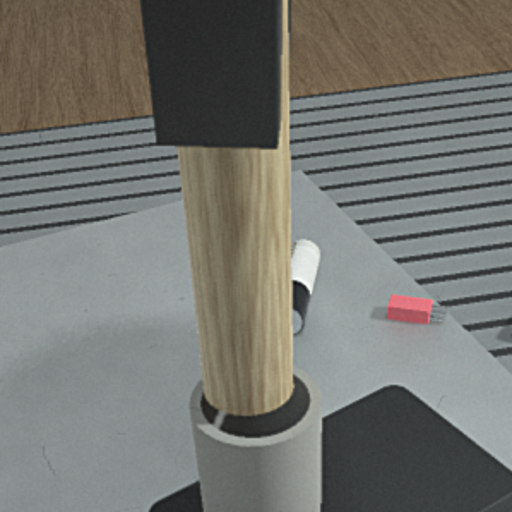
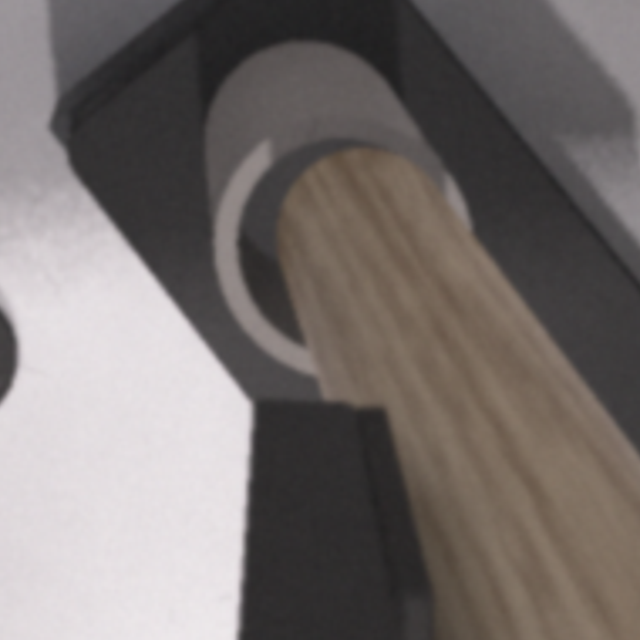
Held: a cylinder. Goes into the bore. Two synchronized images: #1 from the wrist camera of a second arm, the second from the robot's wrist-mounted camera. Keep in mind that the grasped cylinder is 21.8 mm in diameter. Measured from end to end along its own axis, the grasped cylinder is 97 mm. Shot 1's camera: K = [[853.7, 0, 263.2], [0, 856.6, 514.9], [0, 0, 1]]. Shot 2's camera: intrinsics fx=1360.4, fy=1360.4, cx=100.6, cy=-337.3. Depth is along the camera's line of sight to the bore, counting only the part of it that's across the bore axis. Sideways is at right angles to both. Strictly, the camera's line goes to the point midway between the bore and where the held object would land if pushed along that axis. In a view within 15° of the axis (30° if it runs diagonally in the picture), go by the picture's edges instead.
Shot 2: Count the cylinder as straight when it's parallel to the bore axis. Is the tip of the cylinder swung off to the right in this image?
No.

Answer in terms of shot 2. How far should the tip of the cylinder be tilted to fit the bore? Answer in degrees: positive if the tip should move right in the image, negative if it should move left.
+2°

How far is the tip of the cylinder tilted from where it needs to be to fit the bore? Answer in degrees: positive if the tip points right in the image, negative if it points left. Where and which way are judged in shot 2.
-2°

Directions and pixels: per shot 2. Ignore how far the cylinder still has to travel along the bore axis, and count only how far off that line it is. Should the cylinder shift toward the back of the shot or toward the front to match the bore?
Toward the back

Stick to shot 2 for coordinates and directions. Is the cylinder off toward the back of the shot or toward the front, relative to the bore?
Toward the front

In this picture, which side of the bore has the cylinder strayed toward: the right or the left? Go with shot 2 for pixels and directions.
It has strayed toward the right.
